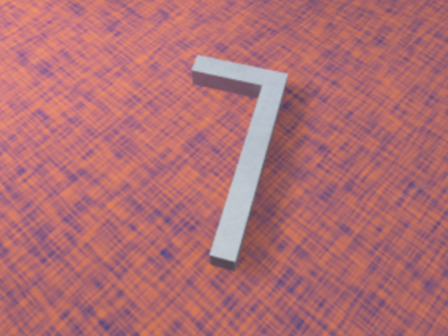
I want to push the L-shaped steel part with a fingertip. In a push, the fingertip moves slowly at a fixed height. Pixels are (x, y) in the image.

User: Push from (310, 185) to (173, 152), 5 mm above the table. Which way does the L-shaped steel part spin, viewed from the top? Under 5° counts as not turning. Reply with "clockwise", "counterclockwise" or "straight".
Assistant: clockwise
